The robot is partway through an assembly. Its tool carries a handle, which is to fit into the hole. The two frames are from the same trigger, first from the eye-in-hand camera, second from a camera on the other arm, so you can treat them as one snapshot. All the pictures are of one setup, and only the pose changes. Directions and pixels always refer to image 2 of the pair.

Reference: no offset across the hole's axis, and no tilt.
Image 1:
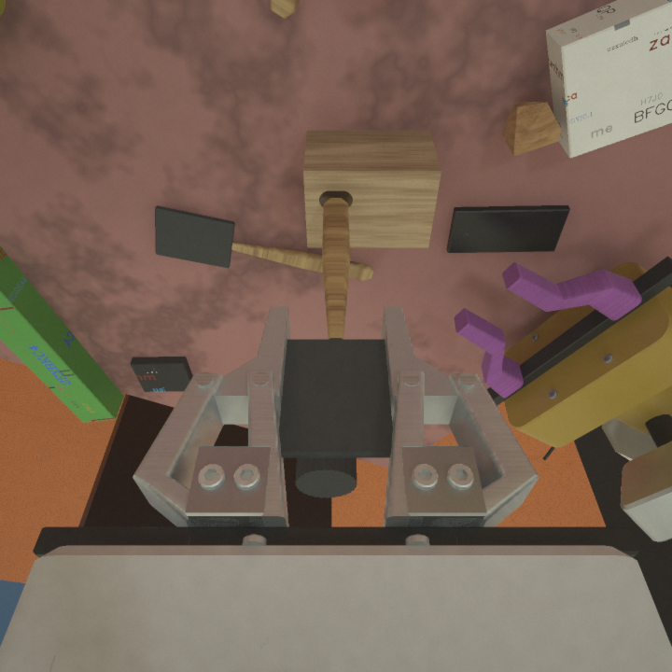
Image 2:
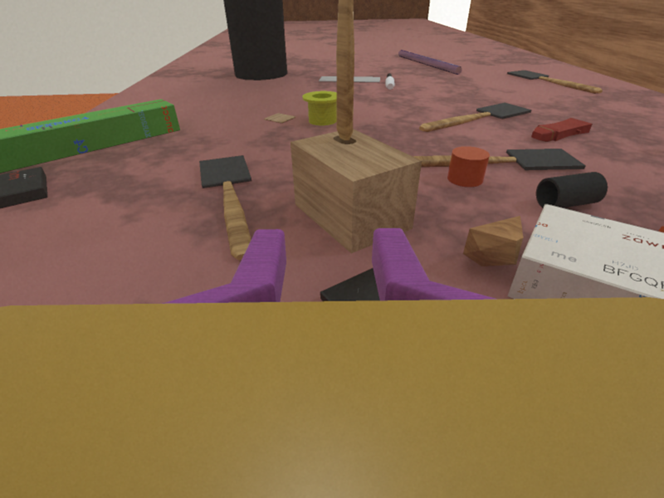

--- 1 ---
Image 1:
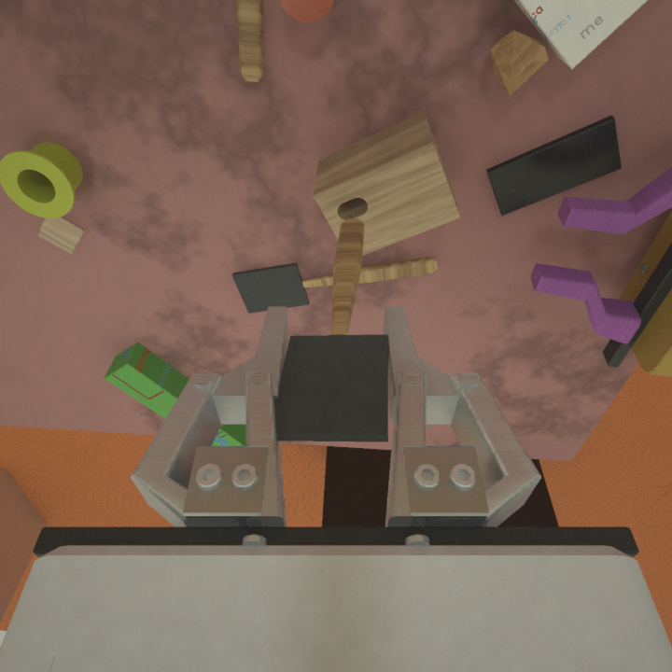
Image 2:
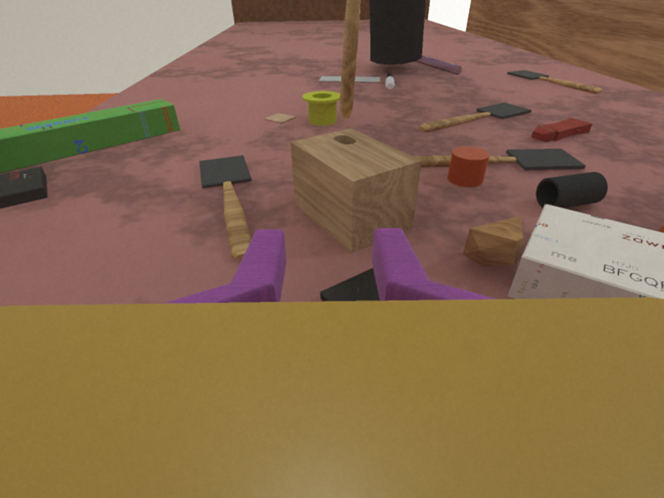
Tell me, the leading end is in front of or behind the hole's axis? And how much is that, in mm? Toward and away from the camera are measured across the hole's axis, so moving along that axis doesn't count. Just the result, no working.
0.3 mm in front

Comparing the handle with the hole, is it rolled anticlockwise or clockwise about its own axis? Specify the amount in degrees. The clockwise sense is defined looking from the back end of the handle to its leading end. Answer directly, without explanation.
21° clockwise

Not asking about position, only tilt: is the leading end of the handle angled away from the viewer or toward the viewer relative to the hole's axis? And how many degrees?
3° toward
